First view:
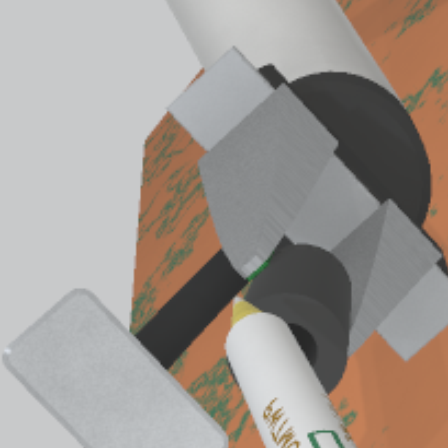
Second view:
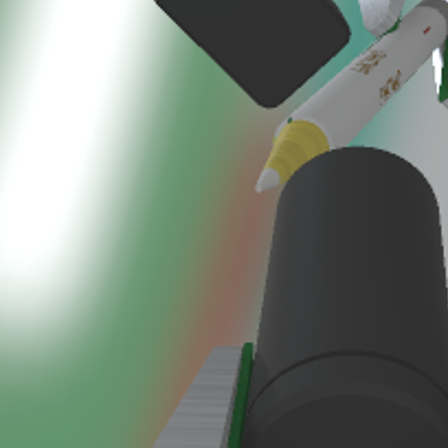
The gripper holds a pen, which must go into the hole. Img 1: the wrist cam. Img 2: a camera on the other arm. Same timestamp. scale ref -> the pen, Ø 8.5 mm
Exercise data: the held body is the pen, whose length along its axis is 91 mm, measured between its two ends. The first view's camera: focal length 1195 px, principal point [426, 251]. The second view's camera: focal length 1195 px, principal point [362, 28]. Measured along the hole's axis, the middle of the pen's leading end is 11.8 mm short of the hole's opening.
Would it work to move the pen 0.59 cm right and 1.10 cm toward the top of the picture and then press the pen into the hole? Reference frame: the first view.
Not yet. That move goes the wrong way. Tilt the pen's rear end 16° left and 8° toward the top of the picture, pivoting on its leading end. Shift the pen 0.59 cm right and 1.10 cm toward the bottom of the picture. Then push it straight in.
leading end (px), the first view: [237, 299]
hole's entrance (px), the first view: [287, 352]
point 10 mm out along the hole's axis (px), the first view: [282, 371]
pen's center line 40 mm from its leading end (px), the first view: [301, 430]
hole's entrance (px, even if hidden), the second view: [357, 219]
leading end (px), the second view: [258, 189]
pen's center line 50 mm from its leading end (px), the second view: [375, 76]
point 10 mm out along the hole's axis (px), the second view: [358, 176]
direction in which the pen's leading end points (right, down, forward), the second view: [-0.29, 0.24, -0.93]
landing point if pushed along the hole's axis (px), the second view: [249, 240]
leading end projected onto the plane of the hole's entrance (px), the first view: [245, 280]
